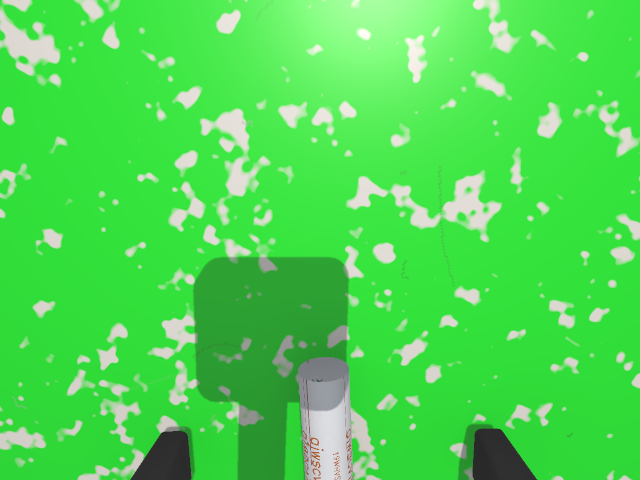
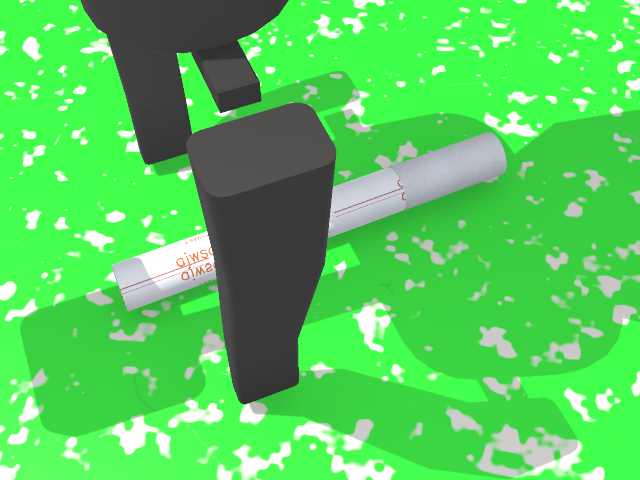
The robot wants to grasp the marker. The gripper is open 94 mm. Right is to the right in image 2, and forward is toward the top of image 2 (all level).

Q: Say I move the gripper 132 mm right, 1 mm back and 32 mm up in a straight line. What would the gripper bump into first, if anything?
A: Nothing
